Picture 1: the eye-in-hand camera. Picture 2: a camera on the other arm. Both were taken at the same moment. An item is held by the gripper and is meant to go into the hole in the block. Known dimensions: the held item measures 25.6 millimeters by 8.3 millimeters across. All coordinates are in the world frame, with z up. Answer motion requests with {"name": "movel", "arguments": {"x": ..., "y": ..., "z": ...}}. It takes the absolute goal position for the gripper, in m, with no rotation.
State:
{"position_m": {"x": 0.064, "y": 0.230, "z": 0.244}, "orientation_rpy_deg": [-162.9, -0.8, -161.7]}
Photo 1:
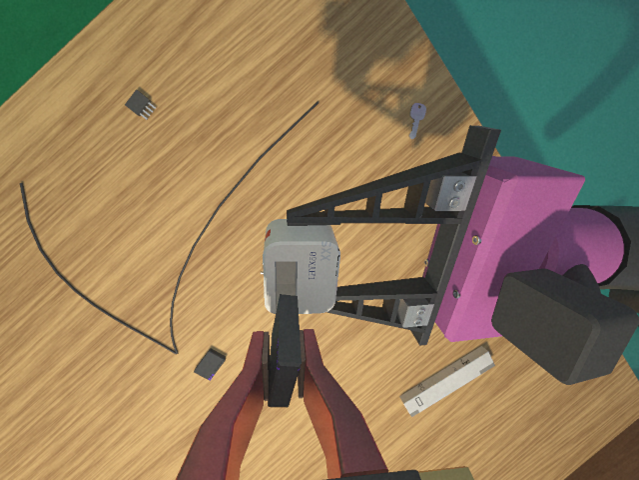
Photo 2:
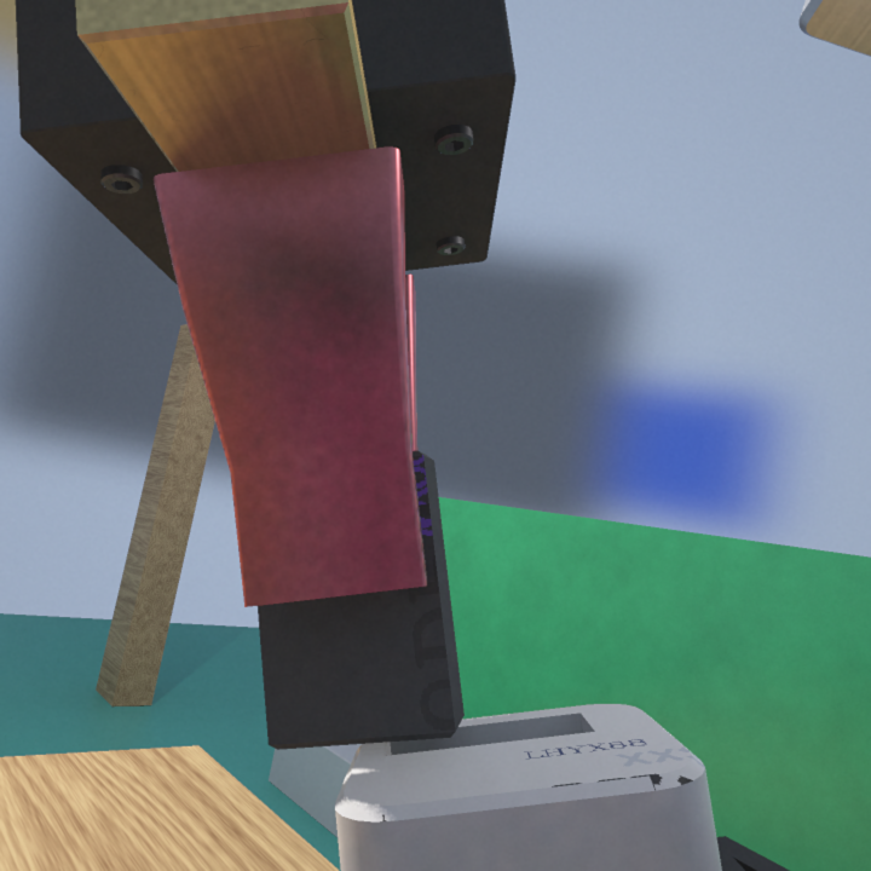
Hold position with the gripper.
{"name": "movel", "arguments": {"x": 0.064, "y": 0.230, "z": 0.244}}
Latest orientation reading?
[-162.9, -0.8, -161.7]
